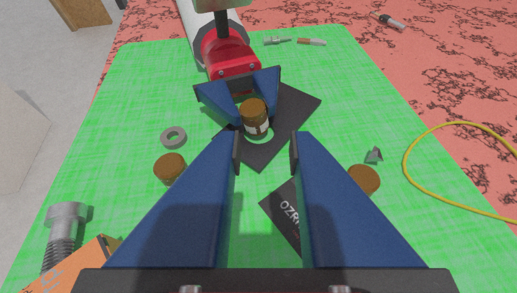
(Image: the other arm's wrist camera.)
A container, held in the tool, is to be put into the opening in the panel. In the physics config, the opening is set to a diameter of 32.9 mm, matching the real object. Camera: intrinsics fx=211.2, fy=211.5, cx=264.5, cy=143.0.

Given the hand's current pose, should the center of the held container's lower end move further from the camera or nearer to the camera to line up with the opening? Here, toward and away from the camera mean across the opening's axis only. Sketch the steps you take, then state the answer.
Bottom at (257, 127), opening at (259, 131)
Gap along the axis ≈ 1.5 mm
Pushed straight in, it lands at (257, 128)
Its miss has a component of 2.9 px further from the camera
Scale that way ≈ 0.72 px/mm
Offset = 2.9 / 0.72 = 4.0 mm
So: Nearer
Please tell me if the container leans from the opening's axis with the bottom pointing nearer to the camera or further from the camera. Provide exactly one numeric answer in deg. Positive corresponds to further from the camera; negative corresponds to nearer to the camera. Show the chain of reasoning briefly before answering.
Bottom at (257, 127)
30 mm back along its center line: (252, 107)
If it were straight, that would be at (256, 106)
The difference has a component of 0.2 px nearer to the camera
At about 0.73 px/mm, that's 0.2 / 0.73 = 0.3 mm
Its tail end leans asin(0.3 / 30) = 1° that way, so its bottom points further from the camera
So: 1
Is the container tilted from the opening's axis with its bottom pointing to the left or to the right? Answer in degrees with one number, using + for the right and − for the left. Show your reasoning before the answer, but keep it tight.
Bottom at (257, 127)
30 mm back along its center line: (252, 107)
If it were straight, that would be at (256, 106)
The difference has a component of 4.1 px to the left
At about 1.05 px/mm, that's 4.1 / 1.05 = 3.9 mm
Its tail end leans asin(3.9 / 30) = 7° that way, so its bottom points to the right
So: 7
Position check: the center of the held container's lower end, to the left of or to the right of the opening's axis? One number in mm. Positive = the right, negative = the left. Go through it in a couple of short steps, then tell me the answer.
Bottom at (257, 127), opening at (259, 131)
Gap along the axis ≈ 1.5 mm
Pushed straight in, it lands at (257, 128)
Its miss has a component of 1.1 px to the left
Scale that way ≈ 0.94 px/mm
Offset = 1.1 / 0.94 = 1.2 mm
So: -1.2
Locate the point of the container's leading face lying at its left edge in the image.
(247, 129)
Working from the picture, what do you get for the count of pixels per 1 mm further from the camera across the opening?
0.7
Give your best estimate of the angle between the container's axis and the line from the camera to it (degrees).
41°
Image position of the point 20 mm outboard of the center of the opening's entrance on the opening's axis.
(258, 118)
